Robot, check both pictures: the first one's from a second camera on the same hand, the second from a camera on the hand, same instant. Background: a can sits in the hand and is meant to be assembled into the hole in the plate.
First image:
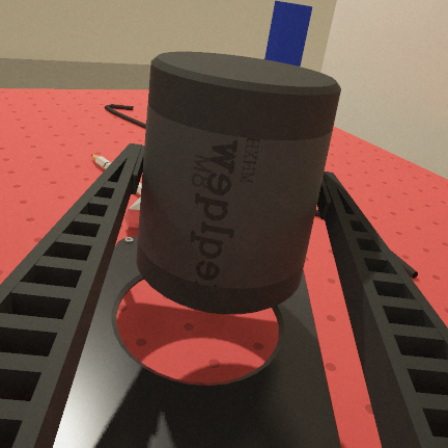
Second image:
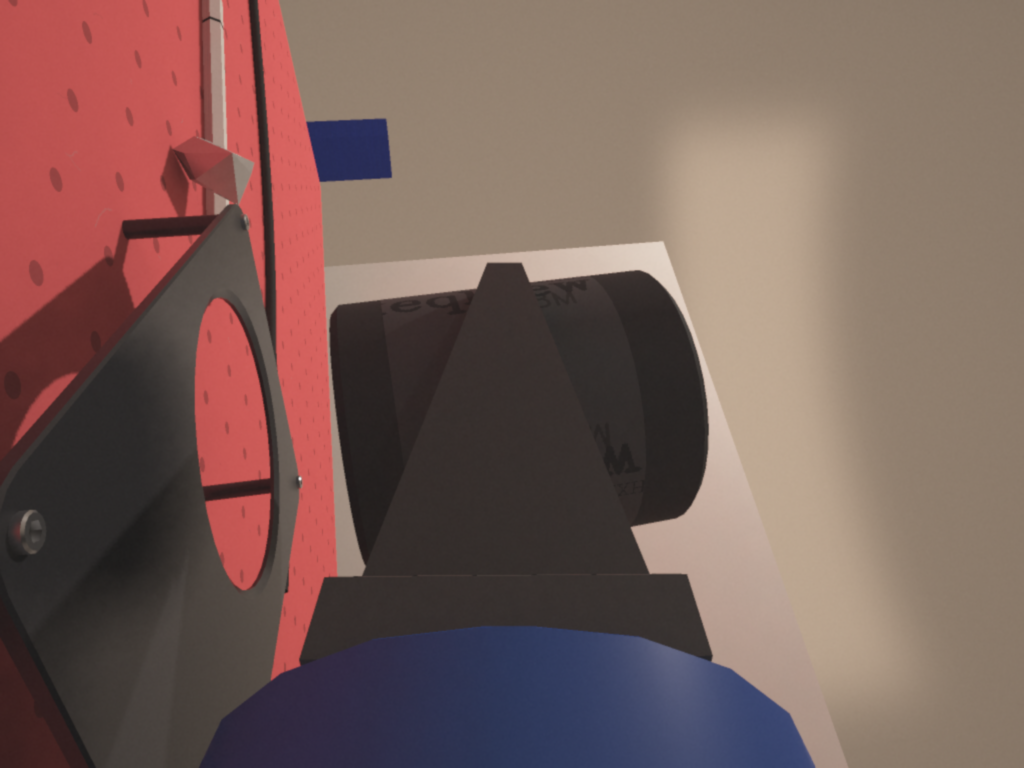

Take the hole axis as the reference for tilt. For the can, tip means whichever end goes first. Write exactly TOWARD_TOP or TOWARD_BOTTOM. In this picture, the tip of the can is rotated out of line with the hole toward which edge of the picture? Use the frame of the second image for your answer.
TOWARD_BOTTOM
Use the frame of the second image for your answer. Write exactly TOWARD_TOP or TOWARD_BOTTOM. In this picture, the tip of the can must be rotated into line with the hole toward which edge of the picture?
TOWARD_TOP
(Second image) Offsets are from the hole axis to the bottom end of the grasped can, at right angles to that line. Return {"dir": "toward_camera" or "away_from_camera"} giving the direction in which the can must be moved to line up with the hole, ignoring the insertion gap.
{"dir": "toward_camera"}
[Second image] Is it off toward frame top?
No
